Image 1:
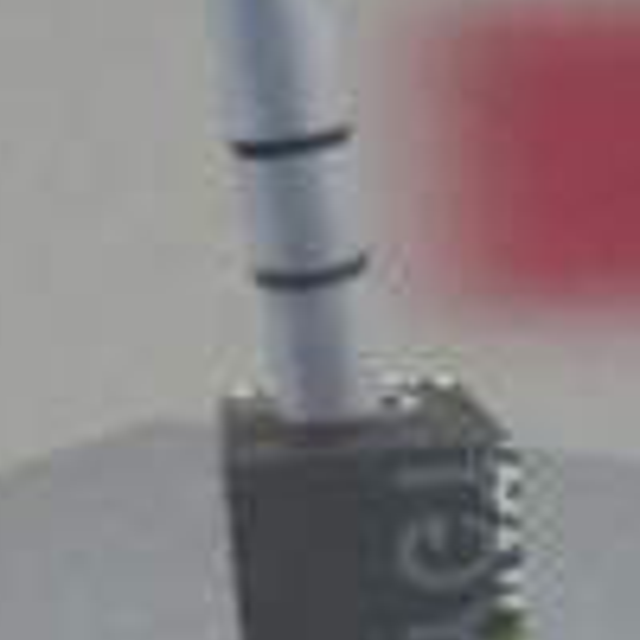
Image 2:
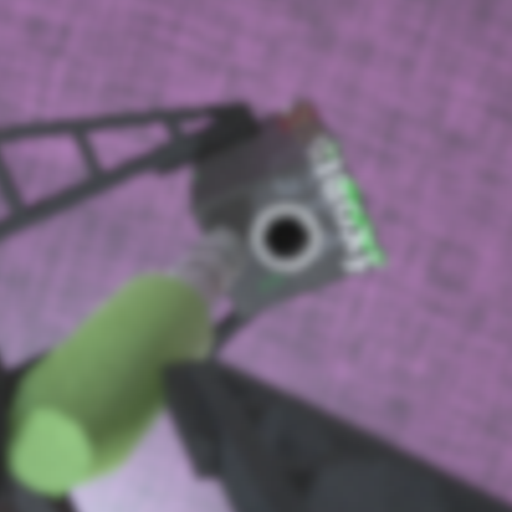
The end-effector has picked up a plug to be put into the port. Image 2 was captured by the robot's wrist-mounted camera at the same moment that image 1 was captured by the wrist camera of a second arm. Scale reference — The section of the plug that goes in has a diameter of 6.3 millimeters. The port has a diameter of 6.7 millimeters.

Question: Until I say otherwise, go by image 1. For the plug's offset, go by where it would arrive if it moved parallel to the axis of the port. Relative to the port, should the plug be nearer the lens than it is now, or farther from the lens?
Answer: Farther
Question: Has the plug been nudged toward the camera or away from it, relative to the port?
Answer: Toward it
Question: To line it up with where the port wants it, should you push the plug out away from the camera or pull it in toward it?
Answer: Push out
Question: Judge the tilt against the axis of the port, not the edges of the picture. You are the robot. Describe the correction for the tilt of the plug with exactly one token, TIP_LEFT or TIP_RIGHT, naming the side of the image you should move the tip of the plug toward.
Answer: TIP_LEFT
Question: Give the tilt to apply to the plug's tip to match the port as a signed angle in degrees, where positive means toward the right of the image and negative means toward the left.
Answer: -3°
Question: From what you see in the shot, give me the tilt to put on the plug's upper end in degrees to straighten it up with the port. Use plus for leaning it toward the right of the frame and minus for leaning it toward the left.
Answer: 3°
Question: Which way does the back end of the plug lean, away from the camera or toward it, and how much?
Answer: Toward the camera, 14 degrees.
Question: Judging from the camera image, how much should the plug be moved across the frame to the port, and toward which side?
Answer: 1 mm toward the right
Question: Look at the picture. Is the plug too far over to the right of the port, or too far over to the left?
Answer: left
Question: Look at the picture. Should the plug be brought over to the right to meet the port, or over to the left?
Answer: right
